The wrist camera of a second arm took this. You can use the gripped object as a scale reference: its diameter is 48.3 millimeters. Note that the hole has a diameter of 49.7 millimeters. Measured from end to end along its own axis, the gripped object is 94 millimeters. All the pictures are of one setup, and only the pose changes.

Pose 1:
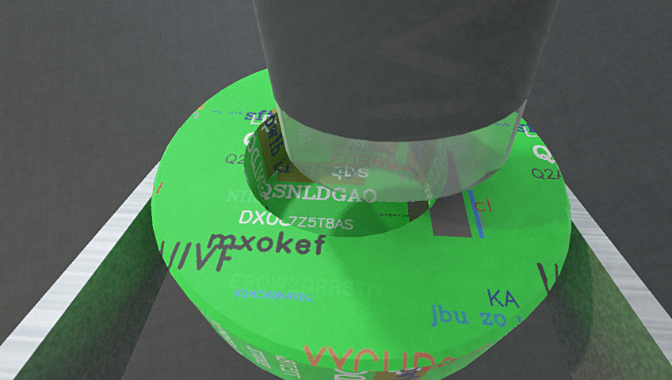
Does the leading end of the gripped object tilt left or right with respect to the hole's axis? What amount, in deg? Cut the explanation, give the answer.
right, 6 deg
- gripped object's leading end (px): [392, 133]
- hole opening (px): [345, 151]
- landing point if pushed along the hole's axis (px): [388, 158]
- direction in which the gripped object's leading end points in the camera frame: [0.08, 0.74, 0.66]

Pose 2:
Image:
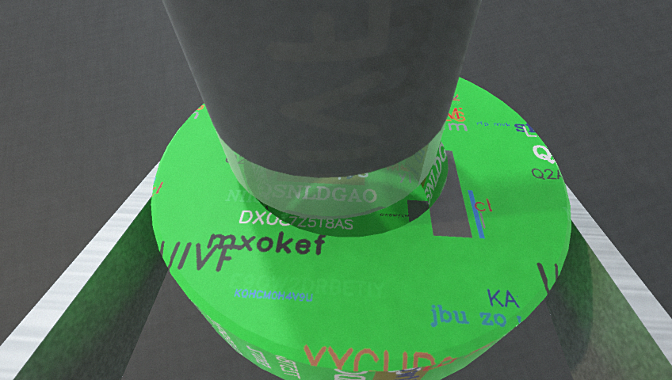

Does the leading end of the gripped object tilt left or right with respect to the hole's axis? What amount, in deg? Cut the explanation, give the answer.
right, 2 deg
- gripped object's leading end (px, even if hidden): [332, 139]
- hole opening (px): [345, 151]
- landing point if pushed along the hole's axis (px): [332, 151]
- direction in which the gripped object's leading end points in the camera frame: [0.03, 0.62, 0.78]
